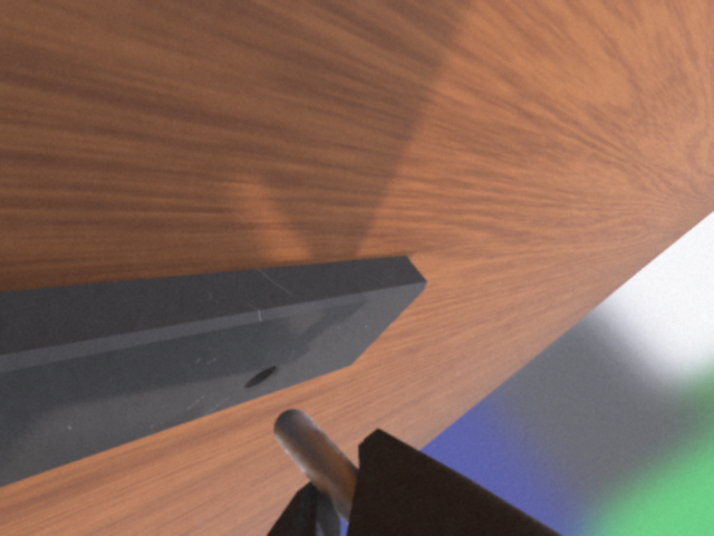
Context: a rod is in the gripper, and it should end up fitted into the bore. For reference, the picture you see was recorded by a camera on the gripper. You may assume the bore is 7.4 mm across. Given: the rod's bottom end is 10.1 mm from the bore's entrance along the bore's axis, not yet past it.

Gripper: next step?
Tilt the rod's tail end 8 degrees to the left and 17 degrees further from the camera, pivoting on its tip. Move the rod 6.4 mm further from the camera. Then slide it straight in.
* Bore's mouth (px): (261, 379)
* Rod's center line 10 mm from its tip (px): (315, 453)
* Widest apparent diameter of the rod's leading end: 18 px
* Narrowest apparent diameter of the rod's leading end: 9 px
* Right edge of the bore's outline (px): (277, 368)
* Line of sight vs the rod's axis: 60 degrees
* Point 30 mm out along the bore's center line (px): (345, 512)
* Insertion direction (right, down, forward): [-0.57, -0.74, 0.35]
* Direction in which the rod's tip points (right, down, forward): [-0.65, -0.51, 0.57]
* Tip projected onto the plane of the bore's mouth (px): (254, 372)
